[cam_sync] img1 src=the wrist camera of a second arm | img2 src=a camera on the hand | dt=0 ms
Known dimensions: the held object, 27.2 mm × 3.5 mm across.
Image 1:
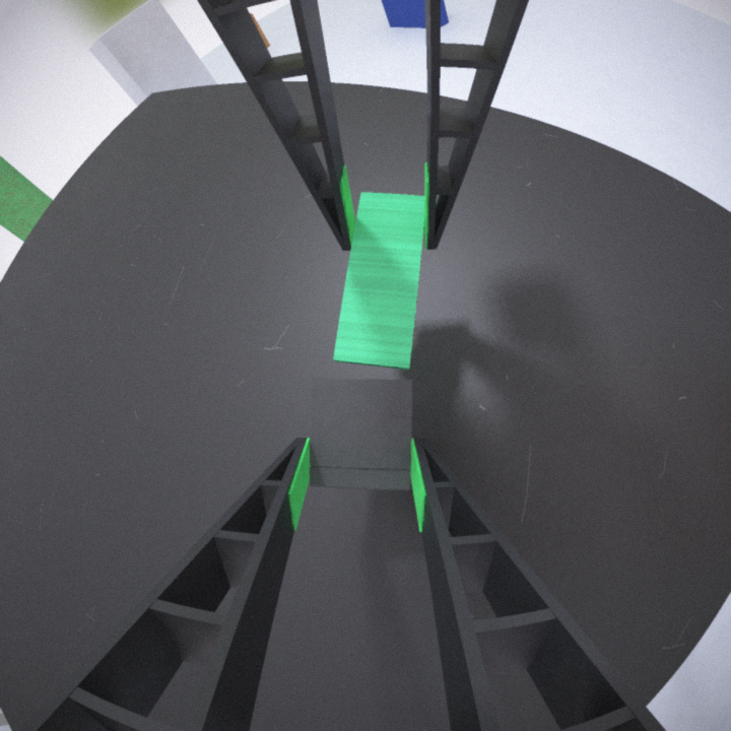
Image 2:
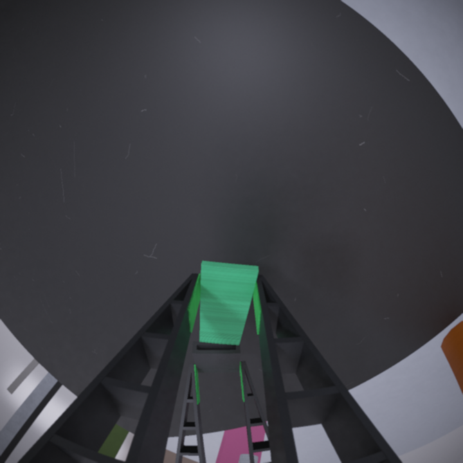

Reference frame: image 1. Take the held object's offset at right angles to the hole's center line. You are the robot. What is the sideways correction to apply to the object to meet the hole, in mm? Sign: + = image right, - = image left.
-3 mm
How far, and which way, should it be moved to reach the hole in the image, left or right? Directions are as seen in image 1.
3 mm left
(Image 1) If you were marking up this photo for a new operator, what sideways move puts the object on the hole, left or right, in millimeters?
Left, 3 mm
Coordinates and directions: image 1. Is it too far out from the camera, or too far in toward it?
Too far out from the camera, 1 mm.
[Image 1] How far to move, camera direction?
1 mm toward the camera.
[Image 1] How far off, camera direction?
1 mm too far from the camera.
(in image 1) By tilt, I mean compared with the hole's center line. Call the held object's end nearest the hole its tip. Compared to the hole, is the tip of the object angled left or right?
Left.
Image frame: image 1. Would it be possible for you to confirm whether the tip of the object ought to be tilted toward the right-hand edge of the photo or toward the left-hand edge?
It ought to be tilted toward the right-hand edge.
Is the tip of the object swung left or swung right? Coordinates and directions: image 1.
It's swung left.
